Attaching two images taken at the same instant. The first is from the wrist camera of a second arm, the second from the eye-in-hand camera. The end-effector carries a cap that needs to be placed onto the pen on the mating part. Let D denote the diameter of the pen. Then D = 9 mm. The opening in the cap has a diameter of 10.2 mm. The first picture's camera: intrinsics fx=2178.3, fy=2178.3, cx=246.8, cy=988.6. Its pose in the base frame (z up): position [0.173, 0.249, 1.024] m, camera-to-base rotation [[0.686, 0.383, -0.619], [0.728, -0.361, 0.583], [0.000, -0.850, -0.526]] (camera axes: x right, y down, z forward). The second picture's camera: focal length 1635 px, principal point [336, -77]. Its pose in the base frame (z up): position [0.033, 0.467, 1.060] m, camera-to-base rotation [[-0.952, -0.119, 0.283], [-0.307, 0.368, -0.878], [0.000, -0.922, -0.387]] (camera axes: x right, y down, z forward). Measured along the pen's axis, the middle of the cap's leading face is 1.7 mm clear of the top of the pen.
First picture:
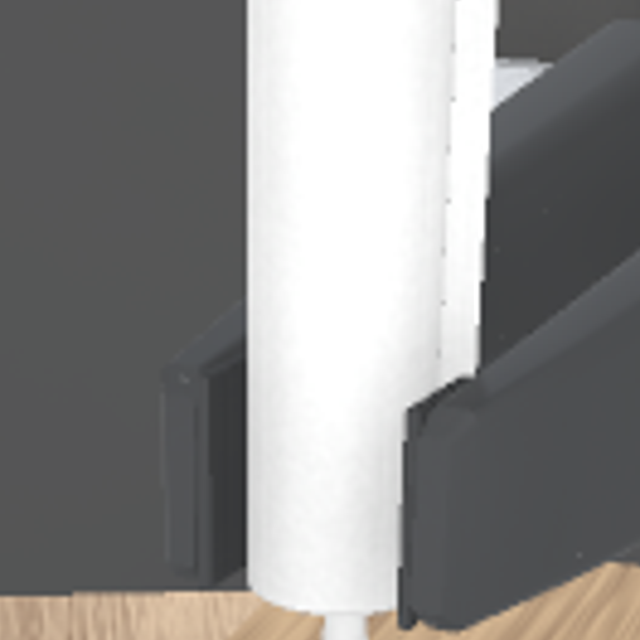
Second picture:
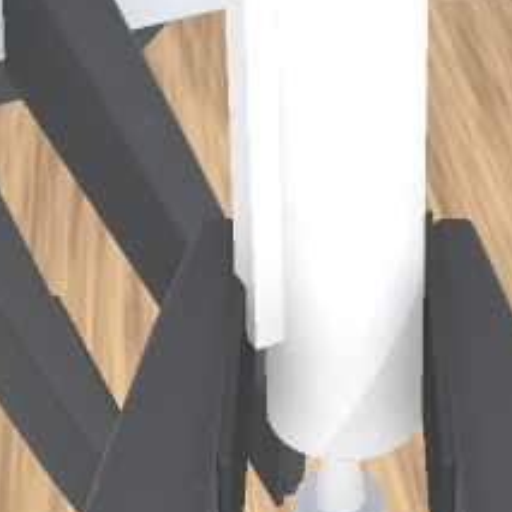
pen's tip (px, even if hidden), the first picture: [345, 602]
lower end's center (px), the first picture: [338, 581]
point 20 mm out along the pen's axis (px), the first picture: [352, 327]
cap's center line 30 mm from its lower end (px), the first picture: [349, 149]
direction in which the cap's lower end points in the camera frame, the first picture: [0.00, 0.84, 0.54]
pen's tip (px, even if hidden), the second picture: [340, 429]
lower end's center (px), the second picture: [344, 411]
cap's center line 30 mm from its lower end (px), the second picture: [342, 105]
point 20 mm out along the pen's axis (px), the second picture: [340, 235]
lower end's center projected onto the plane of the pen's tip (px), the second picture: [344, 426]
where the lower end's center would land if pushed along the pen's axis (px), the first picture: [338, 603]

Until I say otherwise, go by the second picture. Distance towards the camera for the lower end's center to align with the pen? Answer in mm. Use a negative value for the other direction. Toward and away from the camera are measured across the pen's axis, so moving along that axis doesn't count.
0

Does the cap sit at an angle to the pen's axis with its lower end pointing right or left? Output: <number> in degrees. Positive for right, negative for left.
0

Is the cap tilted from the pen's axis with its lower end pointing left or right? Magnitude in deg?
0°

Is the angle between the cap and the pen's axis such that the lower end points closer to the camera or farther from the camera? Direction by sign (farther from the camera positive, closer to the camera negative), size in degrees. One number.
-1

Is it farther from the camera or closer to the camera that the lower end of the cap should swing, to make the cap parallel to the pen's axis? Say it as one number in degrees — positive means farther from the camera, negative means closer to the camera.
1
